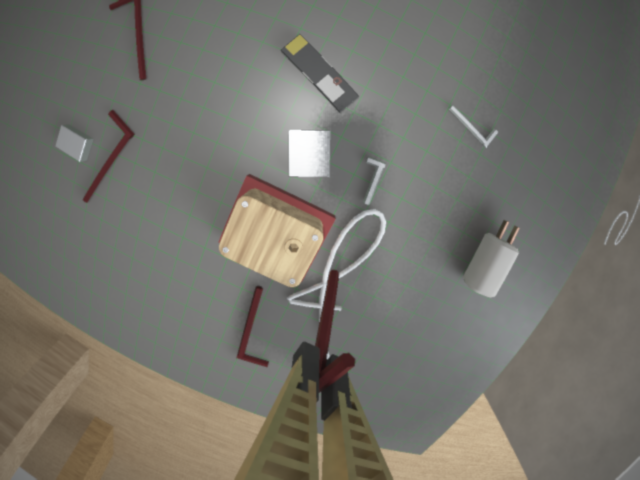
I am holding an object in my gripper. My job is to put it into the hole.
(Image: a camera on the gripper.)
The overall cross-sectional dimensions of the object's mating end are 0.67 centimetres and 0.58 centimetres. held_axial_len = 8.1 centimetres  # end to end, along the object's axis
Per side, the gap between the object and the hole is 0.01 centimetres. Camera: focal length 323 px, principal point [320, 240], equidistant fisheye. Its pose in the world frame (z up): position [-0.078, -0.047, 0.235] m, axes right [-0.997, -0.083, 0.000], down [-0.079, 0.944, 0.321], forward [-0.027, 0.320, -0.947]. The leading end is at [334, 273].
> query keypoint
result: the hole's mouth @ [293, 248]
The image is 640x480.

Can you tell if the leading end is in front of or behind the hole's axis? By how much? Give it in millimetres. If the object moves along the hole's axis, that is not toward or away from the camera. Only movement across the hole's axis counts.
behind, 7.6 mm

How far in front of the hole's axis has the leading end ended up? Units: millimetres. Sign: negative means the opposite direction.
-7.6

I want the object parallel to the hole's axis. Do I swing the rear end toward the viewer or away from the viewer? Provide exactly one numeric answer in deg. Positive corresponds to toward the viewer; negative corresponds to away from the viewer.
+16

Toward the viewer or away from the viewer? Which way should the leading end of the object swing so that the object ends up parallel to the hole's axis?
away

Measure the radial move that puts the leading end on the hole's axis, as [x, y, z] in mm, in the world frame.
[26.1, -6.9, 0.0]

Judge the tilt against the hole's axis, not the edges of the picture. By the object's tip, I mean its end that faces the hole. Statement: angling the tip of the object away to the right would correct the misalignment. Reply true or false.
false

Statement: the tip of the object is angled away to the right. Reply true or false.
true

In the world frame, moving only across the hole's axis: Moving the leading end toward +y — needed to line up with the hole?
no

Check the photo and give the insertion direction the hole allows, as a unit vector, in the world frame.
[0.00, 0.00, -1.00]

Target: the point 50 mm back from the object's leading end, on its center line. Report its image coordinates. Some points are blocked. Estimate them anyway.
[323, 338]

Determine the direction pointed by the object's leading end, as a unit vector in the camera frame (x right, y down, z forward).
[0.14, -0.56, 0.82]

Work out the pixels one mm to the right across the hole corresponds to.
1.6

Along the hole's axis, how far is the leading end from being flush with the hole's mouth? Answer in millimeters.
18.7 mm

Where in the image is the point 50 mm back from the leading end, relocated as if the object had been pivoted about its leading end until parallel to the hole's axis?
[338, 318]

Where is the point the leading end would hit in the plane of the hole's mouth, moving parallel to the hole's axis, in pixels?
[333, 261]

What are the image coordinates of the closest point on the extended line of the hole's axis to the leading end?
[291, 258]
